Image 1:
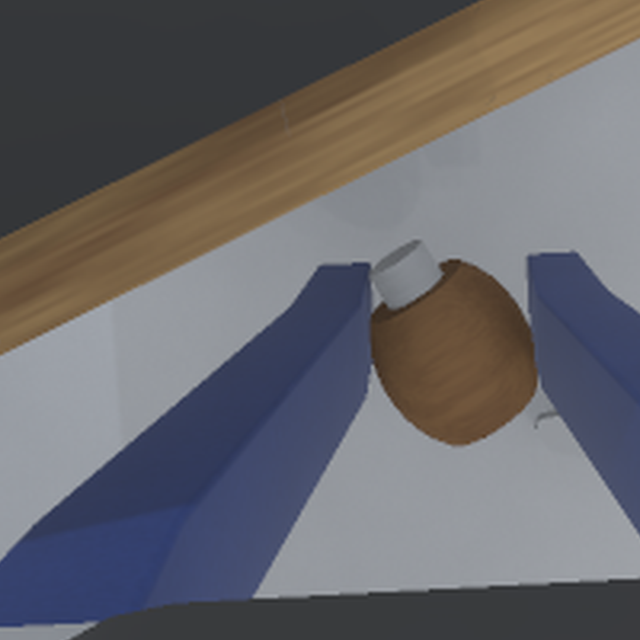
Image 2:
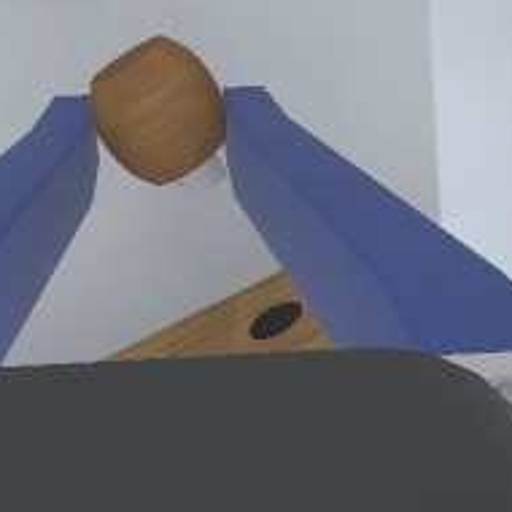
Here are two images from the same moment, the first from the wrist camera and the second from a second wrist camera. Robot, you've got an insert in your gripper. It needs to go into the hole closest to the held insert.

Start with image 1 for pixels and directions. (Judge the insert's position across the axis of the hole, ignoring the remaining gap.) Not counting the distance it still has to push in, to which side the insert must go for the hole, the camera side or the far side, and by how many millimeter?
To the far side, 1.8 mm.
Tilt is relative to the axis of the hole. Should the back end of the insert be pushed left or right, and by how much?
Left, 5.4°
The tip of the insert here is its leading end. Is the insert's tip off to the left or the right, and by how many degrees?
The left, 5.4°
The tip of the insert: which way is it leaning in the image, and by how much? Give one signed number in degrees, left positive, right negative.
5.4°
